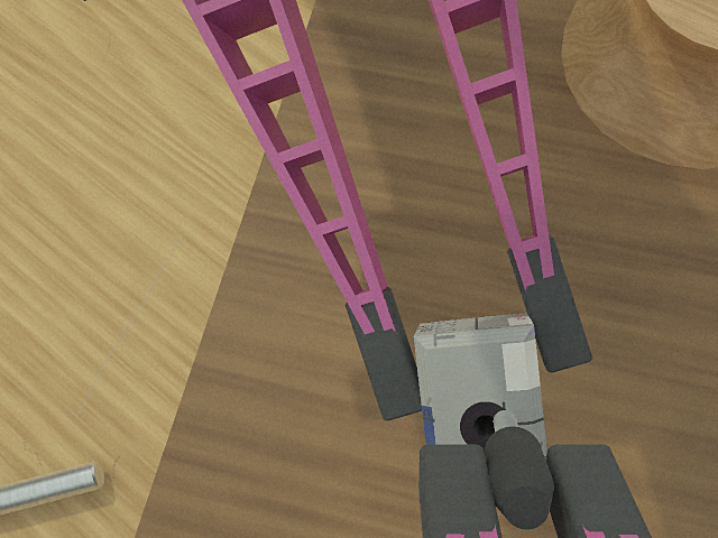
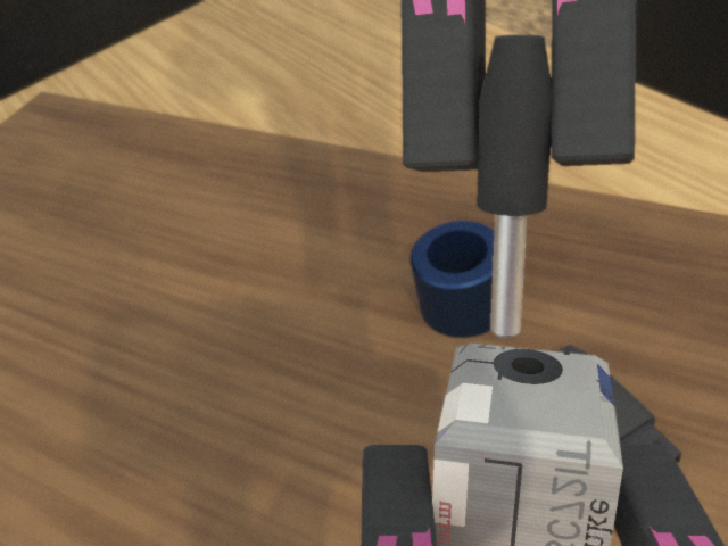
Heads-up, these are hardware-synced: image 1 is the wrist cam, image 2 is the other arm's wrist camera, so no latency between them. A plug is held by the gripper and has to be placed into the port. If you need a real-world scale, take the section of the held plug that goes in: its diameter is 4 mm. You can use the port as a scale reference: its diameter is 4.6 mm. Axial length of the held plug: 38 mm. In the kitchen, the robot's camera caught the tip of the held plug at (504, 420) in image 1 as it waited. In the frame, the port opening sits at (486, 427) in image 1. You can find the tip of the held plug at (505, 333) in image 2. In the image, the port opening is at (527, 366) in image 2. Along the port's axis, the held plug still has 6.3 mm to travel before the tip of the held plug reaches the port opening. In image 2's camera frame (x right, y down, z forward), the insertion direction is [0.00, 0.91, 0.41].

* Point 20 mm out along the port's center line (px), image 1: (488, 462)
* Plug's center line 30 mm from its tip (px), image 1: (520, 483)
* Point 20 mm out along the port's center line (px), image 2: (540, 232)
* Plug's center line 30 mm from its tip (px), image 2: (516, 109)
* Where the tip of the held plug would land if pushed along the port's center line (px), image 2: (502, 373)
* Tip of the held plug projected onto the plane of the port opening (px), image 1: (503, 411)
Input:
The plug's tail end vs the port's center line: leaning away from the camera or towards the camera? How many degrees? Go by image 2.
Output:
Away, 1 deg
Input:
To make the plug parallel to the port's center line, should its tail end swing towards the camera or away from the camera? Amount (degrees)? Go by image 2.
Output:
Towards, 1 deg
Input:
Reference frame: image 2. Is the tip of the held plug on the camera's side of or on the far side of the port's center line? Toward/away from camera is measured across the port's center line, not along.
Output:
Camera's side
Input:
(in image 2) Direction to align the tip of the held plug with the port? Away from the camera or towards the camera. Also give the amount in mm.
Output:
Away, 2.8 mm
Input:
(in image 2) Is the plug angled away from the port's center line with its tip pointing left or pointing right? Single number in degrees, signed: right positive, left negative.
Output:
+2
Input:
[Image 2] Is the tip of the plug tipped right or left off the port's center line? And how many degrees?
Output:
Right, 2 deg
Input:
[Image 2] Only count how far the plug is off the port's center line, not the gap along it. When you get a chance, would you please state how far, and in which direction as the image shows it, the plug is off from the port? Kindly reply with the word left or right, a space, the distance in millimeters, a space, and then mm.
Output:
left 3.4 mm
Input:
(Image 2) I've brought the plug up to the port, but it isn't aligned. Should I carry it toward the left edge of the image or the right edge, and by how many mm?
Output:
The right edge, 3.4 mm
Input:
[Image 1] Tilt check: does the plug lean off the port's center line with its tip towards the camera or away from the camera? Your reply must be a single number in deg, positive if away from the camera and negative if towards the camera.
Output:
-1
